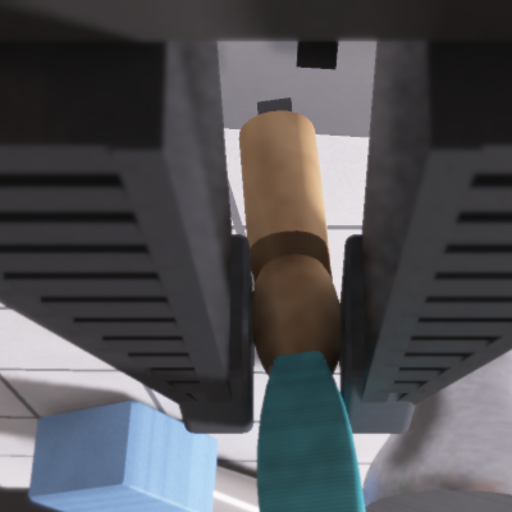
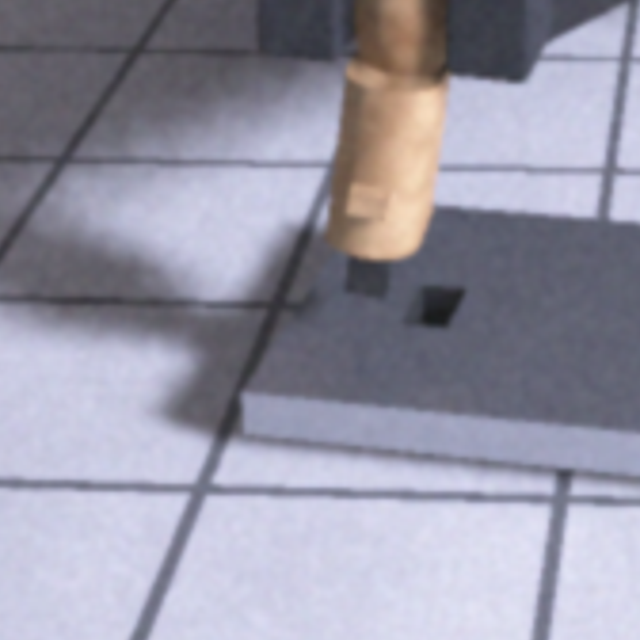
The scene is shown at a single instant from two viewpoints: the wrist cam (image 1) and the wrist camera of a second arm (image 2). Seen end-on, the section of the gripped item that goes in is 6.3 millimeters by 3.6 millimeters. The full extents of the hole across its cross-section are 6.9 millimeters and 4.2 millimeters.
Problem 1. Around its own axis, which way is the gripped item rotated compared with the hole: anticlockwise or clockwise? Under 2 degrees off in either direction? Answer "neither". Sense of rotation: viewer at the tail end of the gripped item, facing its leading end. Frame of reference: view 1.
Anticlockwise

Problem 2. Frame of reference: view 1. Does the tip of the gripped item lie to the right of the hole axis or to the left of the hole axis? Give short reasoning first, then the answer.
Leading end at (277, 118), hole at (317, 48)
Gap along the axis ≈ 5.1 mm
Pushed straight in, it lands at (280, 77)
Its miss has a component of 35.4 px to the left
Scale that way ≈ 9.44 px/mm
Offset = 35.4 / 9.44 = 3.8 mm
Final answer: Left

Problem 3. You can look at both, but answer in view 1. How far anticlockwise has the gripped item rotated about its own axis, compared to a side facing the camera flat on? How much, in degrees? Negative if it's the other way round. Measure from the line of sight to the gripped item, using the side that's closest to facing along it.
3

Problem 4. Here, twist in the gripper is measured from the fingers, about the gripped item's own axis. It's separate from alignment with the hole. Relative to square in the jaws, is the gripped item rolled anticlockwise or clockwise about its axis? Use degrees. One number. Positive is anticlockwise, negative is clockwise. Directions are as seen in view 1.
6

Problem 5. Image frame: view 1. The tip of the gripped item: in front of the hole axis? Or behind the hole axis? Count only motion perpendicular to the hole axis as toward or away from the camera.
Behind

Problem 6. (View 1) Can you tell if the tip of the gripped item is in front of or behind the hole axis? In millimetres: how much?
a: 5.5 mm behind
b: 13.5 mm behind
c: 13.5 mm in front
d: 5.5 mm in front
a

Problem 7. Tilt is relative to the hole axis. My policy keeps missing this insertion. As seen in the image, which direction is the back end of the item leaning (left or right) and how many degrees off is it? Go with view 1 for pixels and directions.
Right, 8 degrees

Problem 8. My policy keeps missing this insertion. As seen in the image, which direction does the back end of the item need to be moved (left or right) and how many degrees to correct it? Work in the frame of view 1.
Left, 8 degrees

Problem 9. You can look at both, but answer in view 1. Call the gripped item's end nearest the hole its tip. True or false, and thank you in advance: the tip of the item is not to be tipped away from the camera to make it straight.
True

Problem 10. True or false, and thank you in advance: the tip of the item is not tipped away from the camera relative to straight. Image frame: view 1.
False
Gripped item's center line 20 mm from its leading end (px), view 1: (292, 277)
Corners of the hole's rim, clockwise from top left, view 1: (298, 25), (339, 28), (335, 69), (296, 67)
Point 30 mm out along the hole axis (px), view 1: (301, 314)
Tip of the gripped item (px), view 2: (371, 281)
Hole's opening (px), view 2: (434, 306)
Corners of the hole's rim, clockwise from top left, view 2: (421, 284), (468, 288), (447, 328), (399, 324)
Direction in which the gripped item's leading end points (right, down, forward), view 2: [-0.15, 0.97, 0.20]
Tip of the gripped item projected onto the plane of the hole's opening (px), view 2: (373, 334)
